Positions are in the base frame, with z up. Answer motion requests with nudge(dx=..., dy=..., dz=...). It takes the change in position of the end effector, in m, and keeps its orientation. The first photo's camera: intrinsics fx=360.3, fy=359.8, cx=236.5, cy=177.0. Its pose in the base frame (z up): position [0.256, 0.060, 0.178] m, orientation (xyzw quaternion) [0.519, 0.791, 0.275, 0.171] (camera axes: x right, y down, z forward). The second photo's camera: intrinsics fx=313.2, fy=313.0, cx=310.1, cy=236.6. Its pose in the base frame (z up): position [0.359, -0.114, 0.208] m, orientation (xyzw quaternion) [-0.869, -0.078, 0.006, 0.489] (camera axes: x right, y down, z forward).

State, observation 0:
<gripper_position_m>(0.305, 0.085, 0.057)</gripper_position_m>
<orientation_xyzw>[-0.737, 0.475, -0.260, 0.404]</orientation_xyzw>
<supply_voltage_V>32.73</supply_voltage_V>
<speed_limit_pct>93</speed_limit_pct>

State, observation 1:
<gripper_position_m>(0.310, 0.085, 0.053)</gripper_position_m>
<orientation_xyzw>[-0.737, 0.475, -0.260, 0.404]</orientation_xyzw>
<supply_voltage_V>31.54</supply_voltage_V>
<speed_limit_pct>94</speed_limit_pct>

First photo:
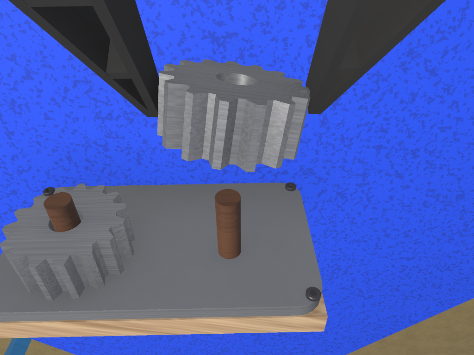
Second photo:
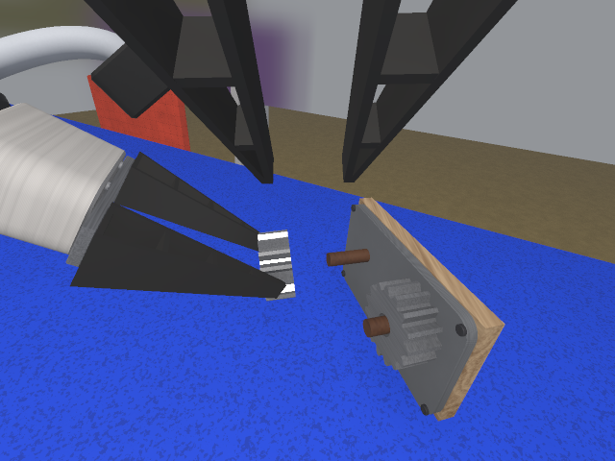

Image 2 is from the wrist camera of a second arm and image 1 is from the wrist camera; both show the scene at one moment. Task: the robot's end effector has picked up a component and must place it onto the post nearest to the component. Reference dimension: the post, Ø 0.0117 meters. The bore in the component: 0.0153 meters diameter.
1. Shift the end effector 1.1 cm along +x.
nudge(dx=0.011, dy=0.000, dz=0.000)
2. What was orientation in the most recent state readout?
[-0.737, 0.475, -0.260, 0.404]
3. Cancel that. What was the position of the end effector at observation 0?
(0.305, 0.085, 0.057)
